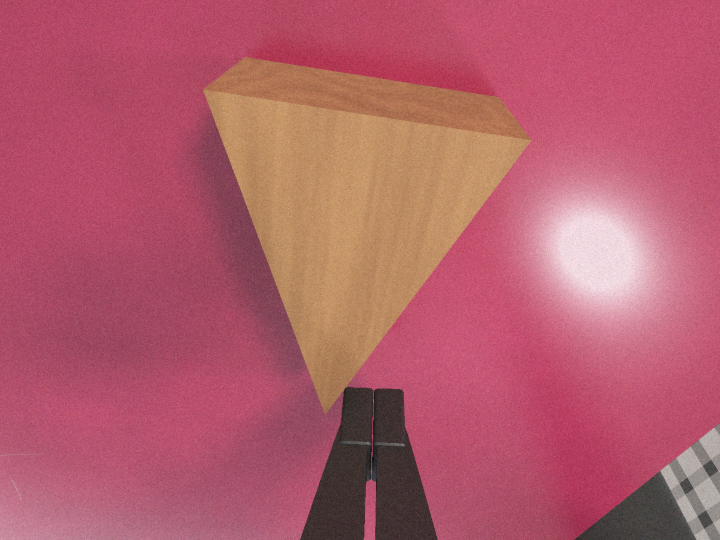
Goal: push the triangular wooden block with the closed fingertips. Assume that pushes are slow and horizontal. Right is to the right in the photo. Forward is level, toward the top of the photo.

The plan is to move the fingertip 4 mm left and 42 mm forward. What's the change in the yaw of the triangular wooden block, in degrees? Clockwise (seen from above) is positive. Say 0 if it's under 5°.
25

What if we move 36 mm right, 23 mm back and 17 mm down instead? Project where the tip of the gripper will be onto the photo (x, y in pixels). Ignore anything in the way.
(468, 414)

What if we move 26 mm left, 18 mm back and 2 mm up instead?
(298, 443)
